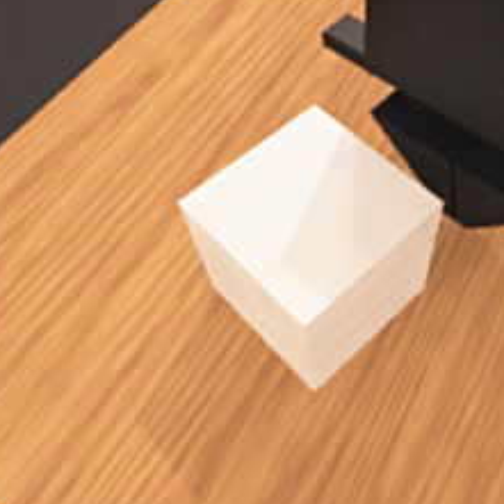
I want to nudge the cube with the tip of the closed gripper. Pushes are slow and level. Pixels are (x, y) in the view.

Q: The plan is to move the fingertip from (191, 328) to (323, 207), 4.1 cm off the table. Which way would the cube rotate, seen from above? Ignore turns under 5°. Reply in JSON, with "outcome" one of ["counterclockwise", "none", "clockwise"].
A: {"outcome": "none"}
